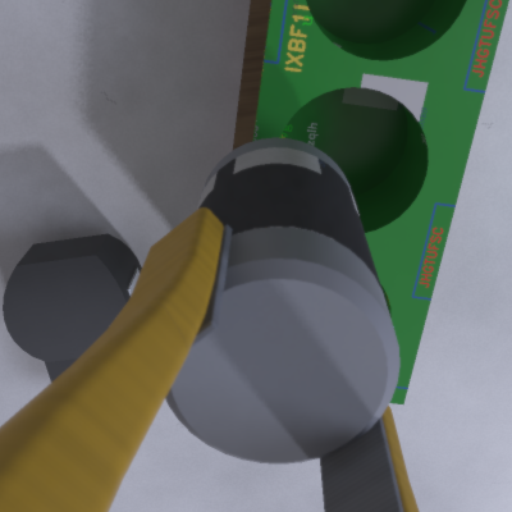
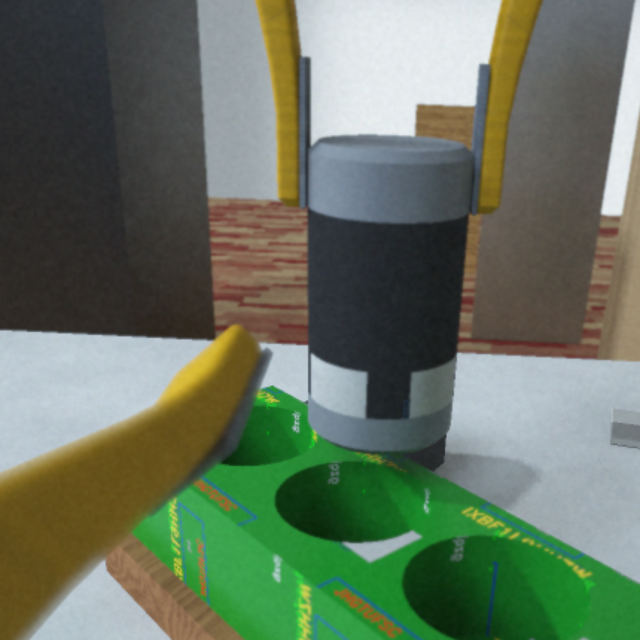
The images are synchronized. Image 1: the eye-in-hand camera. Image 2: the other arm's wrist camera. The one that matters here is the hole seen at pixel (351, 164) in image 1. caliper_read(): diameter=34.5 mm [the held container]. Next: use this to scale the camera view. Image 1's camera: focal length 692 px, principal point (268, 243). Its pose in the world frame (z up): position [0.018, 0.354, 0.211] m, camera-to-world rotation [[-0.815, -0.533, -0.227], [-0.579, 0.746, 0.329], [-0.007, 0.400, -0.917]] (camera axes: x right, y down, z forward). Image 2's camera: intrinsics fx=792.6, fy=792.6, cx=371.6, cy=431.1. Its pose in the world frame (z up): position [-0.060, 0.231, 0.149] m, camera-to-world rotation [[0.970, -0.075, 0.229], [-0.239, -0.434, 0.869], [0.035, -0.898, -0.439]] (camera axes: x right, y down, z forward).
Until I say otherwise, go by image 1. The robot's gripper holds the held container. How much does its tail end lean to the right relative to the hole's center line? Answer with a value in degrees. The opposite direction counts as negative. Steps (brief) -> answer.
Leading end at (276, 210)
50 mm back along its center line: (277, 321)
If it were straight, that would be at (277, 321)
The difference has a component of 0.0 px to the left
At about 6.26 px/mm, that's 0.0 / 6.26 = 0.0 mm
Its tail end leans asin(0.0 / 50) = 0° that way
Answer: 0

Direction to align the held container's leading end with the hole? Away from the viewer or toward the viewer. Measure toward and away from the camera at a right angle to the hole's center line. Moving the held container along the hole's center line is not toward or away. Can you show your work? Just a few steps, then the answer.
Image 1: leading end at (276, 210), hole at (351, 164)
Image 2: leading end at (379, 425), hole at (353, 498)
Let g be the gap along the axis, d the offset away from image 1's camera, and s the offset to the right in image 1
s ≈ -18.6 mm
In image 1 it looks 4.0 mm out along the axis: 0.31 g + 0.93 d + 0.17 s = 4.0
In image 2 it looks 17.7 mm out along the axis: 0.86 g + 0.26 d - 0.44 s = 17.7
Solving: g = 9.7 mm, d = 4.5 mm
Answer: Toward

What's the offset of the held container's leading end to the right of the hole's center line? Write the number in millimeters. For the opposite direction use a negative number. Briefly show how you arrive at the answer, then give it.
Leading end at (276, 210), hole at (351, 164)
Gap along the axis ≈ 9.7 mm
Pushed straight in, it lands at (276, 195)
Its miss has a component of 79.0 px to the left
Scale that way ≈ 4.25 px/mm
Offset = 79.0 / 4.25 = 18.6 mm
Answer: -18.6
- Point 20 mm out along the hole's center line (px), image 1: (361, 192)
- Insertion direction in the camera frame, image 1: [0.01, -0.40, 0.92]
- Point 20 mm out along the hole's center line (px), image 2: (356, 418)
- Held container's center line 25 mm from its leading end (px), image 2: (383, 327)
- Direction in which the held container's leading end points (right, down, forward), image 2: [-0.03, 0.90, 0.44]
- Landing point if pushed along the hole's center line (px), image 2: (377, 461)

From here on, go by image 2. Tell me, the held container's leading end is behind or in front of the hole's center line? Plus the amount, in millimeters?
18.3 mm behind

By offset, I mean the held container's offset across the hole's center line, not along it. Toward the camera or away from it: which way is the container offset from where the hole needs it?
Away

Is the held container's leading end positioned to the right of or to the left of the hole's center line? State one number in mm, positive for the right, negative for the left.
5.3

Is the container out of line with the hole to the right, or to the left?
right
